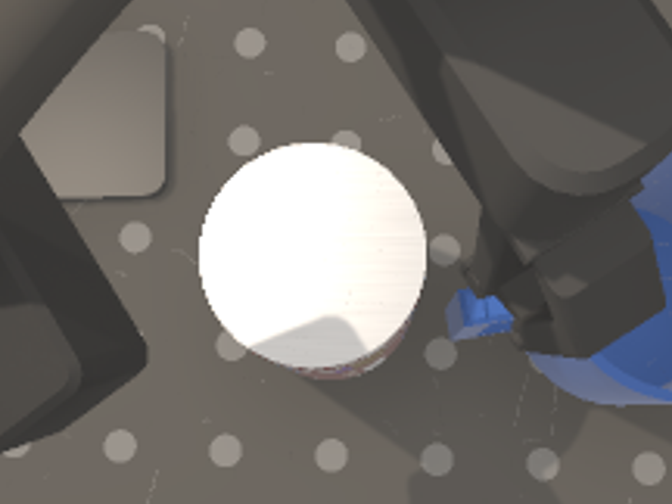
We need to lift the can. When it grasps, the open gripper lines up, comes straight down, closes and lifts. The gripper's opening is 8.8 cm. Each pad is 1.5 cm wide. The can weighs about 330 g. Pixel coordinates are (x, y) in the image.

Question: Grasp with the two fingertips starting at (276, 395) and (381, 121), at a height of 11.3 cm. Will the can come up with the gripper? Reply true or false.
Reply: true
